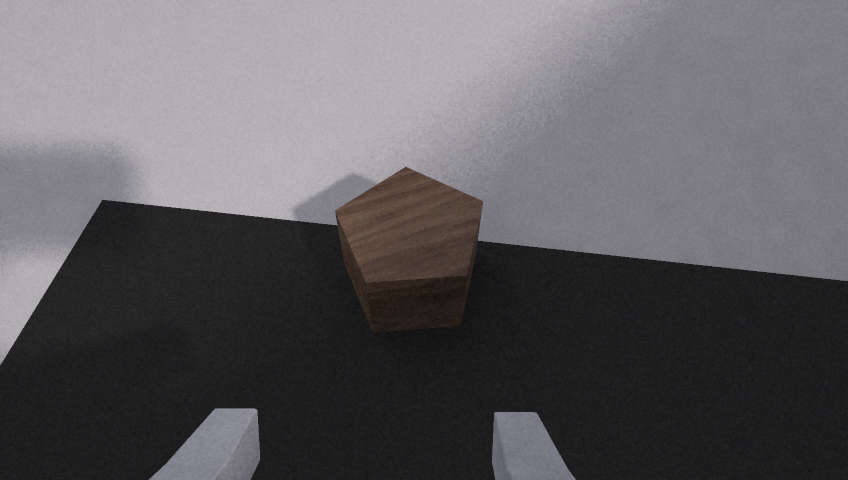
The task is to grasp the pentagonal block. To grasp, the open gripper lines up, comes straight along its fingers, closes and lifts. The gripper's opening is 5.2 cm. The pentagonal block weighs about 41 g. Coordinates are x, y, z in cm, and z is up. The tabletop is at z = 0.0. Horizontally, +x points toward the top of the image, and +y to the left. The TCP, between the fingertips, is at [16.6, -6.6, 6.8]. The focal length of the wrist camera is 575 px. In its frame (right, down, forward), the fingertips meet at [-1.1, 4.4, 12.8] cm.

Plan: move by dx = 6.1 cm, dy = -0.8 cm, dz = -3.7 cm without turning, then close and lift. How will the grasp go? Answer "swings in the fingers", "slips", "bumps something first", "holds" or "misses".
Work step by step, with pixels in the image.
Open fingertips: [338, 289] and [492, 291]
Their height above the table: 3.1 cm
Way in: clear.
The fingers overlap it by 0.3 cm from their tips.
They meet a corner or a slope.
That's too steep for friction to hold.
Answer: slips

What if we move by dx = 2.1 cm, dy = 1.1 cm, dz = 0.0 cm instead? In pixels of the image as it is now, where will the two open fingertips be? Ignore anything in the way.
[227, 347] and [440, 350]

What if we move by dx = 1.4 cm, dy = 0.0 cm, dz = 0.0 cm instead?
[269, 374] and [488, 376]

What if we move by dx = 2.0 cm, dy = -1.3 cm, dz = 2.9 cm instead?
[307, 288] and [563, 292]

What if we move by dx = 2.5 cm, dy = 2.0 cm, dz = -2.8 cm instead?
[225, 379] and [407, 381]

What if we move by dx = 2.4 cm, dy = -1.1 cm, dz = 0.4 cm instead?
[317, 328] and [533, 331]
